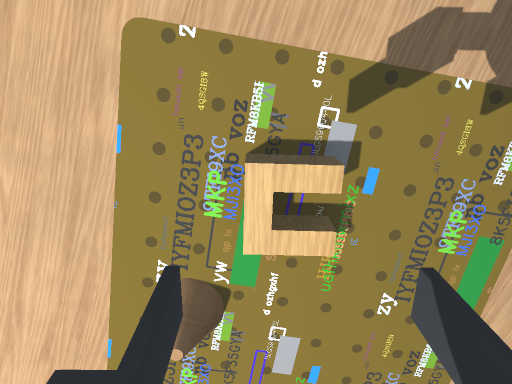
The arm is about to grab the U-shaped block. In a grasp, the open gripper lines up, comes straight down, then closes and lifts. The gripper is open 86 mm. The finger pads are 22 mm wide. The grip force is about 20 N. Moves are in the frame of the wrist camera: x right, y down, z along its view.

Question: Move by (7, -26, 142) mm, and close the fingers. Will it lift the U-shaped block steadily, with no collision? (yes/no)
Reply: yes
